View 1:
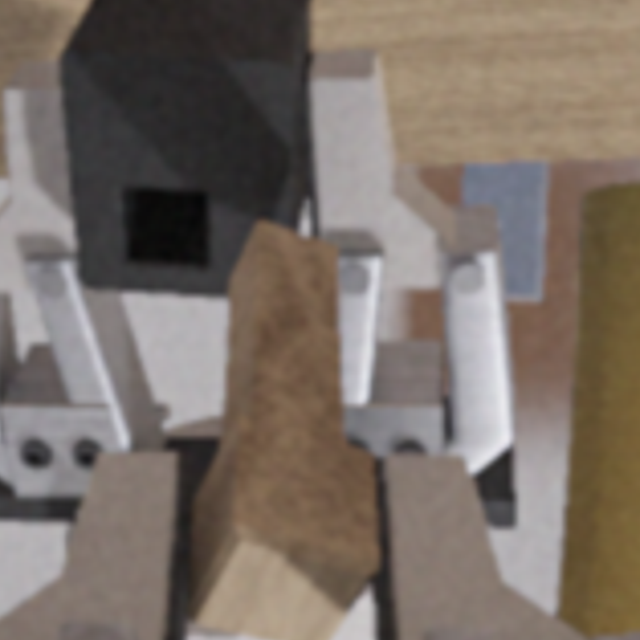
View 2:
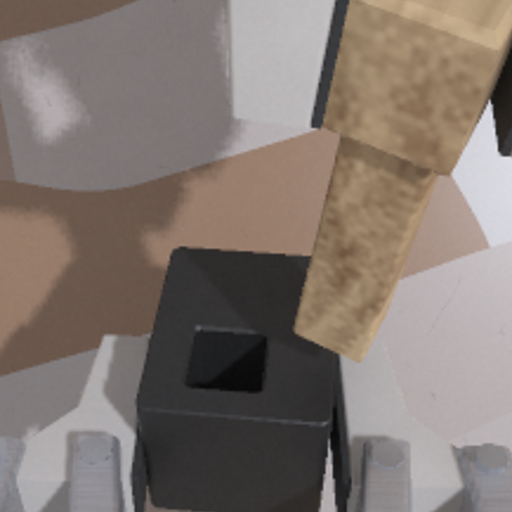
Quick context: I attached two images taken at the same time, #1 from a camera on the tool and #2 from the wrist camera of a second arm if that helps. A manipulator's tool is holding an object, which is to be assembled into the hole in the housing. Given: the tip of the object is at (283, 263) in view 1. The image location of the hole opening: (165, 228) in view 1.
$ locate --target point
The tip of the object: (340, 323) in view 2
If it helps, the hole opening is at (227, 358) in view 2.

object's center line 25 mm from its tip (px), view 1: (282, 402)
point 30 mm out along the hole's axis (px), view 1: (118, 368)
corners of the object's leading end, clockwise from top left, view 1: (260, 221), (334, 245), (304, 303), (233, 280)
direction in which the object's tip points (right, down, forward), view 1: [0.02, -0.67, 0.74]
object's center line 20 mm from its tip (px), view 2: (370, 224)
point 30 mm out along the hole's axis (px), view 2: (224, 199)
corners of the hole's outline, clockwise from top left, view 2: (195, 327), (267, 333), (261, 391), (184, 384)
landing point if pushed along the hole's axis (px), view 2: (335, 360)
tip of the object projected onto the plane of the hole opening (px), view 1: (290, 229)
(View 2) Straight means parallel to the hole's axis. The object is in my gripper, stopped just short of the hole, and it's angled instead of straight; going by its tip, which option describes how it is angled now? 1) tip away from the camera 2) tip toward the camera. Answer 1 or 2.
1
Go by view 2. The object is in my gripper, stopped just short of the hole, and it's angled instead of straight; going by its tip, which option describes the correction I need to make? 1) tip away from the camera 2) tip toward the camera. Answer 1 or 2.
2
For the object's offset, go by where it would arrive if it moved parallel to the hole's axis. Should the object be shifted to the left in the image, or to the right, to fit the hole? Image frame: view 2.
It should be shifted to the left.
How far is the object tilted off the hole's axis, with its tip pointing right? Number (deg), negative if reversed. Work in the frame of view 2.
-6
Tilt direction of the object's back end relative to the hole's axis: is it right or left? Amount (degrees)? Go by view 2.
6° right
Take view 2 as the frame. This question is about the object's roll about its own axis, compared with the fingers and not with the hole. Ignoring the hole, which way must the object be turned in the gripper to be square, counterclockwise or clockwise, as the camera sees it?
It must be turned counterclockwise in the gripper.
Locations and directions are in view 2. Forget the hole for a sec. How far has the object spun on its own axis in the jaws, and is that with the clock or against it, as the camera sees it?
21 degrees with the clock
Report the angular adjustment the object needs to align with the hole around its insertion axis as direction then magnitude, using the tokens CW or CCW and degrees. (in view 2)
CCW 21
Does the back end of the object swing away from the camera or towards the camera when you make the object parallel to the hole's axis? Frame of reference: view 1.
towards
